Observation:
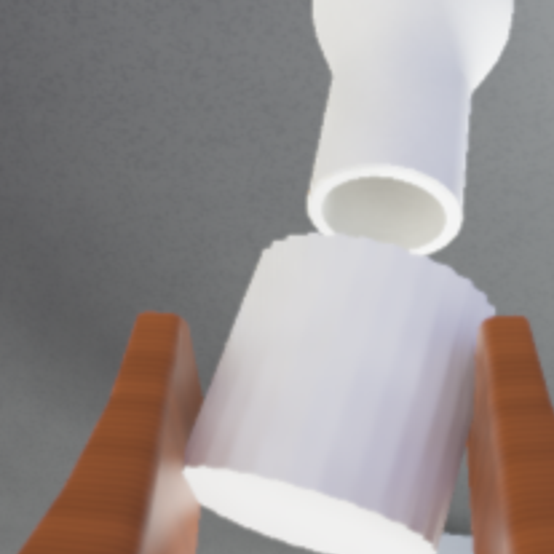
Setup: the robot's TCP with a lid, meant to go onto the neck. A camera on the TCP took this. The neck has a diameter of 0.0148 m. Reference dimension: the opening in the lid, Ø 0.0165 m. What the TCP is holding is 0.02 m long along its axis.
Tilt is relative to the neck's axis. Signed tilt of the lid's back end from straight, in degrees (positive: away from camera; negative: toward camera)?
+7°
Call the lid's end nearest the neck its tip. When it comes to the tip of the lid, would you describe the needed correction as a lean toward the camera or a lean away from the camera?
Away
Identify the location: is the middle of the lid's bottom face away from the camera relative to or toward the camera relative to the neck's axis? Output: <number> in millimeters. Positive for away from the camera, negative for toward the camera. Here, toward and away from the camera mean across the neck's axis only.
-7.6
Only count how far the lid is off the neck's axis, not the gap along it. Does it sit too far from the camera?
No.
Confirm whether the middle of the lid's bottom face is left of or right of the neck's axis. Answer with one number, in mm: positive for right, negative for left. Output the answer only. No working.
0.4
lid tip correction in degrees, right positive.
-8
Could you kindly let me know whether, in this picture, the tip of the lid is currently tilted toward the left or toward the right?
The tip is tilted toward the right.
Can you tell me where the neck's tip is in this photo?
[383, 215]
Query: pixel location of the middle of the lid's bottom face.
[376, 298]
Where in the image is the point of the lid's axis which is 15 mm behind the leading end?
[322, 463]
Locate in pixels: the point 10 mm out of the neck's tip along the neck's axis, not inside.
[371, 301]
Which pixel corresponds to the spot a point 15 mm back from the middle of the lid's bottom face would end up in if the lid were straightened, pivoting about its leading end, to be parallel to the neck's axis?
[352, 461]
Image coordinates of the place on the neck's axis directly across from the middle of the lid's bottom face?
[365, 343]
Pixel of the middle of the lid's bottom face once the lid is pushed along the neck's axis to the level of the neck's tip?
[394, 166]
